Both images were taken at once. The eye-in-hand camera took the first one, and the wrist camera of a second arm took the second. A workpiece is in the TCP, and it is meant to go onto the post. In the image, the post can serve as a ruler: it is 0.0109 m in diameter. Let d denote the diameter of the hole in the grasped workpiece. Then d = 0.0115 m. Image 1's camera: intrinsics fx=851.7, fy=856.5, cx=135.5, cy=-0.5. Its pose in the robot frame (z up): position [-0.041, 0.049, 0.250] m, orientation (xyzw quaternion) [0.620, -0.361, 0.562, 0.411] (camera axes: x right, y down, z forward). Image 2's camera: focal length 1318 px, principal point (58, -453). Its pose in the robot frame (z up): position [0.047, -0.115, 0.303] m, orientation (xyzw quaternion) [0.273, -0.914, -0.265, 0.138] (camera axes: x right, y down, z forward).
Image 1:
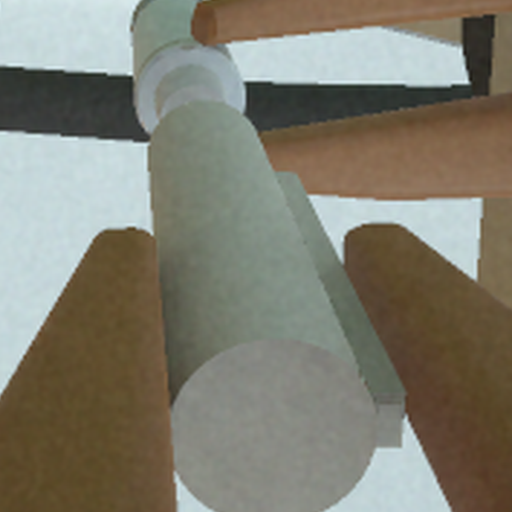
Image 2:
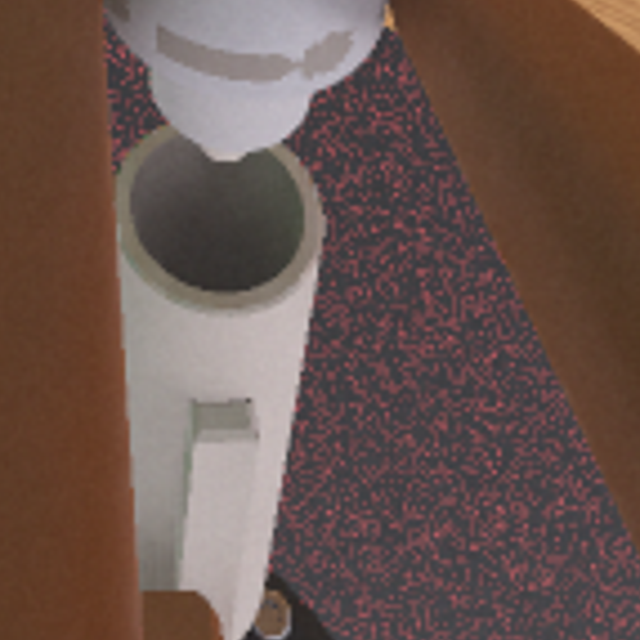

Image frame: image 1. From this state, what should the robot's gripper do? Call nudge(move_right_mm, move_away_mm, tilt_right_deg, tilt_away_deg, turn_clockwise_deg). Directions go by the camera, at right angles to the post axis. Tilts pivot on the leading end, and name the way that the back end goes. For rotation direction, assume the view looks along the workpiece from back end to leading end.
nudge(0.0, 0.0, 0, 0, 0)
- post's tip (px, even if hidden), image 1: (198, 133)
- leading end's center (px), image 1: (203, 153)
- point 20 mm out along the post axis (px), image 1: (214, 198)
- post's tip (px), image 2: (223, 138)
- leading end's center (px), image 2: (216, 206)
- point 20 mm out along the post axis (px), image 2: (205, 317)
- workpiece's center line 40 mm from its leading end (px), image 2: (186, 505)
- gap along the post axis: 7 mm
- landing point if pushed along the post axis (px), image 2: (223, 138)
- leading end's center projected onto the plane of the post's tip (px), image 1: (198, 133)
